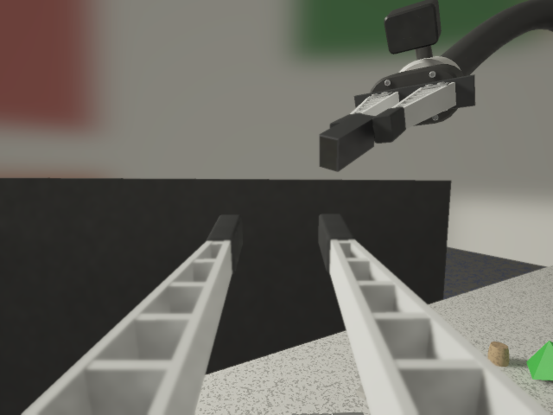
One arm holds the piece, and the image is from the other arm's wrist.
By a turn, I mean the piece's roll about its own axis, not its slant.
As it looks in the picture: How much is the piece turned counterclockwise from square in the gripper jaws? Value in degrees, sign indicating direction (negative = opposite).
-14

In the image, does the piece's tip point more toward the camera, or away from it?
Toward
